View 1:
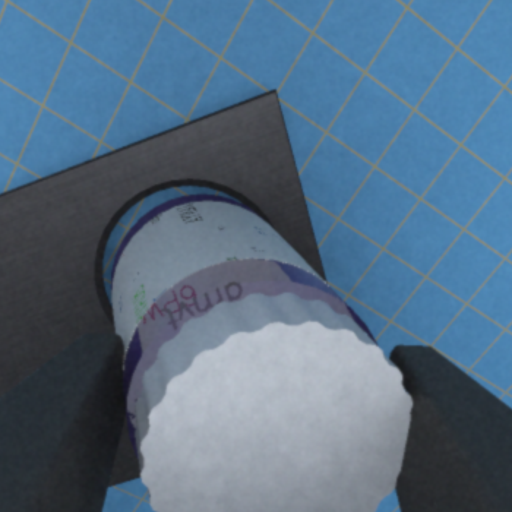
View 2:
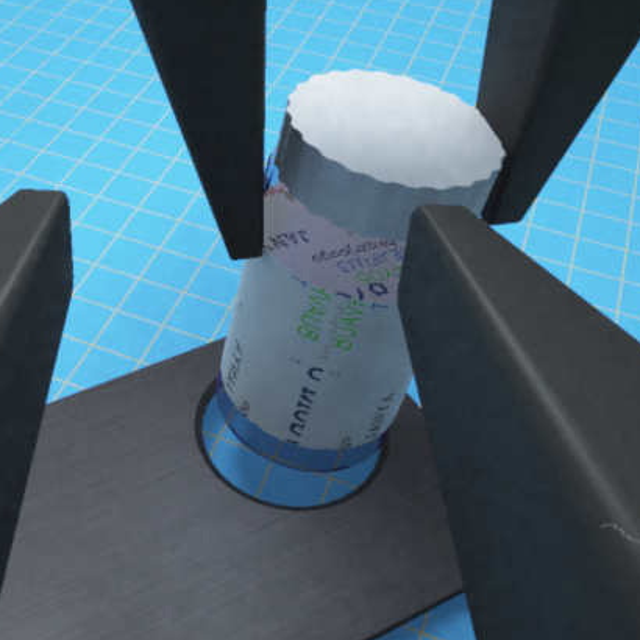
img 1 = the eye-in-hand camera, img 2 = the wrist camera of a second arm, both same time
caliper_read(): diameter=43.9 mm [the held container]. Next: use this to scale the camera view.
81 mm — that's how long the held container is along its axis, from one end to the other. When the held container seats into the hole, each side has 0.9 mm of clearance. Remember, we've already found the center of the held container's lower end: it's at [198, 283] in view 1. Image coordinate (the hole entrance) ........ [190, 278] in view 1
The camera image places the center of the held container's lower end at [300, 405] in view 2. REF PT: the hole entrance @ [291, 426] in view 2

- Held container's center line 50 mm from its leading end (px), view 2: [352, 251]
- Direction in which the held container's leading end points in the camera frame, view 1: [-0.17, -0.49, 0.85]

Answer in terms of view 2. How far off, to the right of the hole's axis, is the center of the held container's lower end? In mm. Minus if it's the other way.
1.5
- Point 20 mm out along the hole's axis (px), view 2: [299, 375]

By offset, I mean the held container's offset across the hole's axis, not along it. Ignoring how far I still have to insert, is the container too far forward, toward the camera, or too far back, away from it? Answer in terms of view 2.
It's too far back.

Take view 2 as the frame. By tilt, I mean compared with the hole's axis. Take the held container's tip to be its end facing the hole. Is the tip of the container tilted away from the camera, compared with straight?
No

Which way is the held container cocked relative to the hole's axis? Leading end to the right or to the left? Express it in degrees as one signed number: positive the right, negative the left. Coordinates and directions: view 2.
-6

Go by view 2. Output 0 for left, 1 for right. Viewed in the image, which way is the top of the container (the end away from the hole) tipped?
1
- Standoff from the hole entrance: 6.7 mm
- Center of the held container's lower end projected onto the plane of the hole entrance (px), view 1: [198, 274]
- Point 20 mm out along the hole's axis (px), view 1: [191, 307]
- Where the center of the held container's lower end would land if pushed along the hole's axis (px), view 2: [298, 421]

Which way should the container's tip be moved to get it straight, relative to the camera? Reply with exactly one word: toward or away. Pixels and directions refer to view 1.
toward
